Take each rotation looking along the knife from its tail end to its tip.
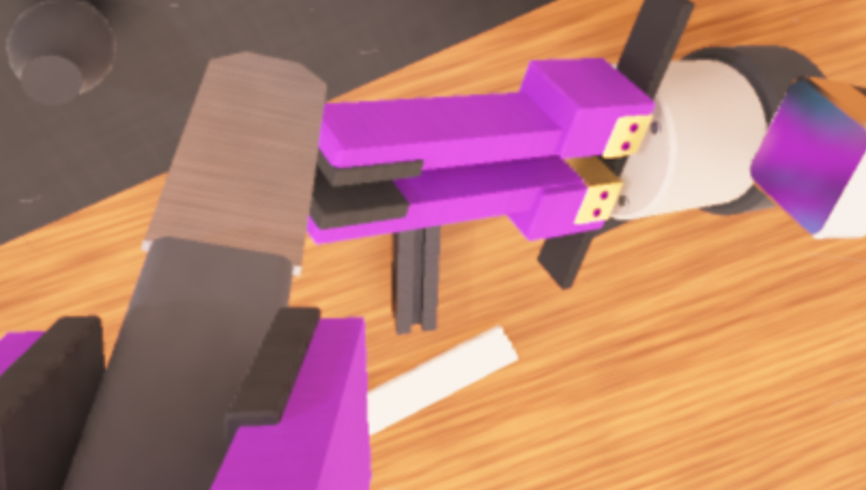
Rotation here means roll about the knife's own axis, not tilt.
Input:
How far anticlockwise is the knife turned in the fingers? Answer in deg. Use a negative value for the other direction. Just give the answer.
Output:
-18

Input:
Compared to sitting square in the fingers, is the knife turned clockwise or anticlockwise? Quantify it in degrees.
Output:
Clockwise, 18°
